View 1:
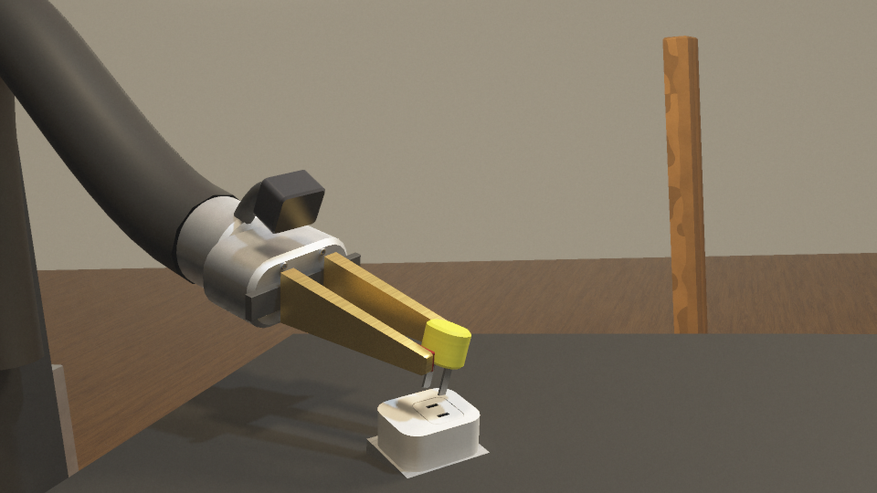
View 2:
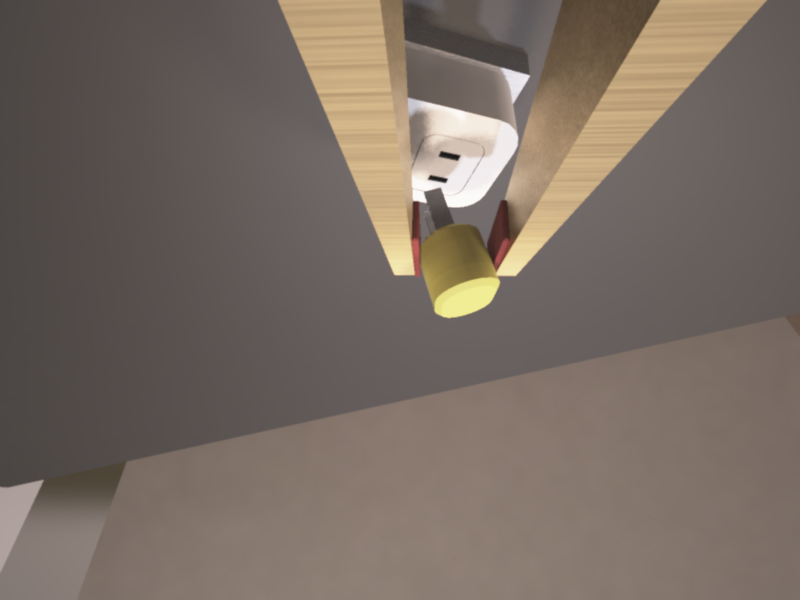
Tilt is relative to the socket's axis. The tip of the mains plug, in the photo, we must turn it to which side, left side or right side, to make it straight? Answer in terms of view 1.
right

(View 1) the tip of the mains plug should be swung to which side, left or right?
right

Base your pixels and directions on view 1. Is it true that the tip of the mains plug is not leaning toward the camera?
No

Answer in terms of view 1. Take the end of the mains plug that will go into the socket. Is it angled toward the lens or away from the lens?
Toward the lens

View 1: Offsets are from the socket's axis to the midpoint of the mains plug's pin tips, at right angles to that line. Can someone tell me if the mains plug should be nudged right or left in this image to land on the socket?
It should be nudged right.

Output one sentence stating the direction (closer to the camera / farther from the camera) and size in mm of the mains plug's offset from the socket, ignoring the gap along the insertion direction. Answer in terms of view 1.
The mains plug is 3.8 mm closer to the camera.

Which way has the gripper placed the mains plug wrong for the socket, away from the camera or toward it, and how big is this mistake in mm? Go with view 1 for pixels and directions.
Toward the camera, 3.8 mm.

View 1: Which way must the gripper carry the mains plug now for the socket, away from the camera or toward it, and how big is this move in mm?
Away from the camera, 3.8 mm.
